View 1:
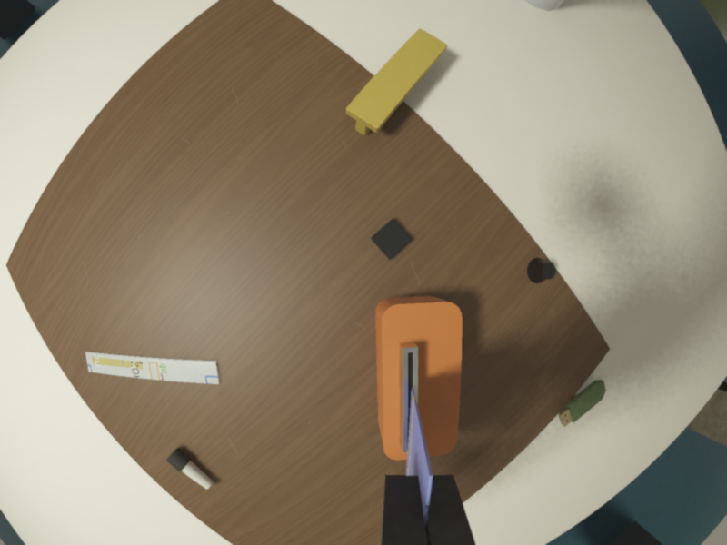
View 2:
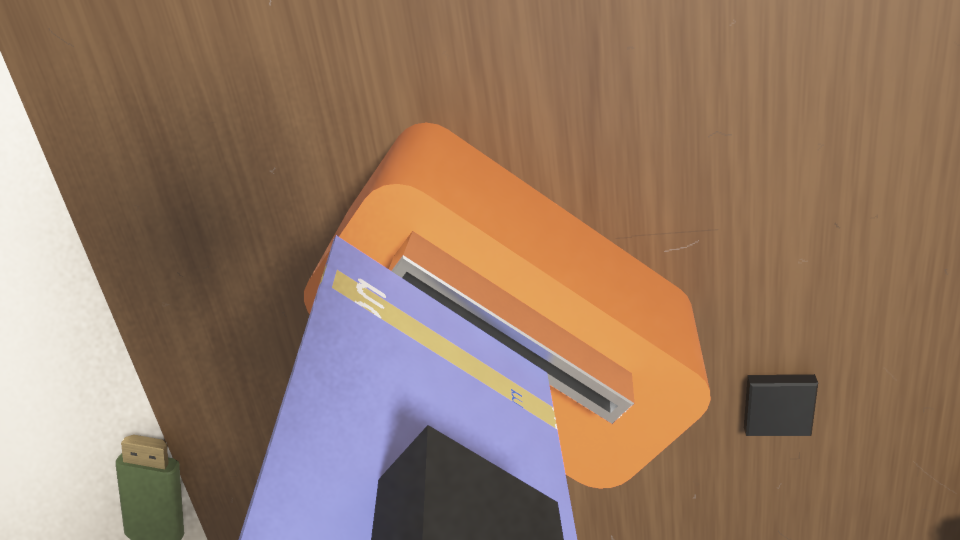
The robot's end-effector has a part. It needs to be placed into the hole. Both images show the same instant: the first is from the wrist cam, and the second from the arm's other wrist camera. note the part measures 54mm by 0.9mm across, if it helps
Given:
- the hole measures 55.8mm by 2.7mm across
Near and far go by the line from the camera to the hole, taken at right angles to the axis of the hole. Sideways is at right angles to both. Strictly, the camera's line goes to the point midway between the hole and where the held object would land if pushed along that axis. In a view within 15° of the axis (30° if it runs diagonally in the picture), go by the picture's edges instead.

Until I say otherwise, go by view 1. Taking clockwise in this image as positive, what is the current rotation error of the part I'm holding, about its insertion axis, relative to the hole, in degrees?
+3°
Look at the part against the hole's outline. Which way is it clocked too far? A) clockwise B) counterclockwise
A
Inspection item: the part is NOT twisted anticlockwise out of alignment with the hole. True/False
True
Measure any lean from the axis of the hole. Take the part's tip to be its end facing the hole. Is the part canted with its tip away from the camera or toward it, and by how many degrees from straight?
Tip away from the camera, 7°
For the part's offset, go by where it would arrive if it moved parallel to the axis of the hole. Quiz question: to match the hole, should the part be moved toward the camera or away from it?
Toward it
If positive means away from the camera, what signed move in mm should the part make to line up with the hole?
-16.0 mm
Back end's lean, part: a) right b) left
b
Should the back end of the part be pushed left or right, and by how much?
Right, 5°
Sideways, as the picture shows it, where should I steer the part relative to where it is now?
Further right
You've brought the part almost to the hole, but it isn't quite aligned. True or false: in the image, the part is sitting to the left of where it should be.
True
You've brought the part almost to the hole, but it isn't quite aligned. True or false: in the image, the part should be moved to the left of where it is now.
False
